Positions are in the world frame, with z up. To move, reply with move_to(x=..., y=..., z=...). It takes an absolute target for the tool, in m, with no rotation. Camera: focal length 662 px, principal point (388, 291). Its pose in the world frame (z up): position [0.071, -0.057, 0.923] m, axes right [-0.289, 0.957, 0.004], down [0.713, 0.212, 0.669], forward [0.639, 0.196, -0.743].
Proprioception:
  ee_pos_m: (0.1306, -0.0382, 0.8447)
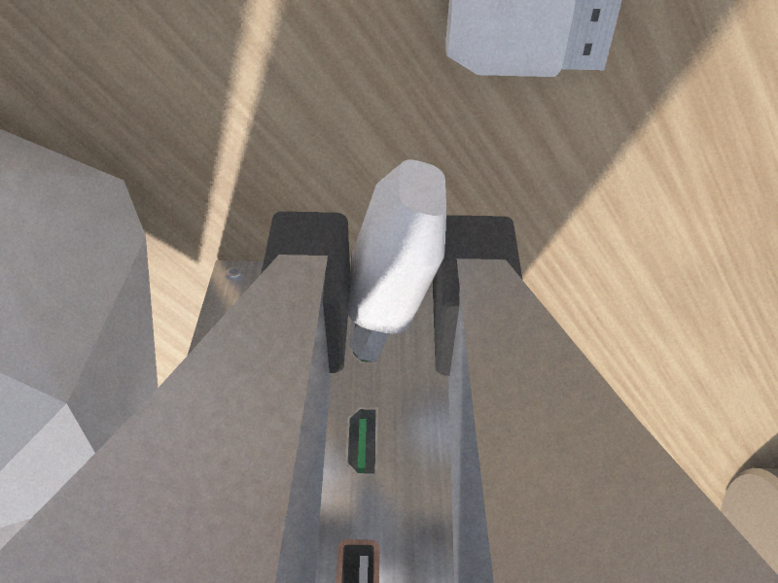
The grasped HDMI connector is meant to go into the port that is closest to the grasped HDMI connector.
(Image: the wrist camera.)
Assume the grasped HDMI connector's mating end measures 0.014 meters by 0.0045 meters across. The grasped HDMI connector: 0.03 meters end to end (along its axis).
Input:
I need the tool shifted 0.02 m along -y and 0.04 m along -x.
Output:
move_to(x=0.0906, y=-0.0582, z=0.8447)
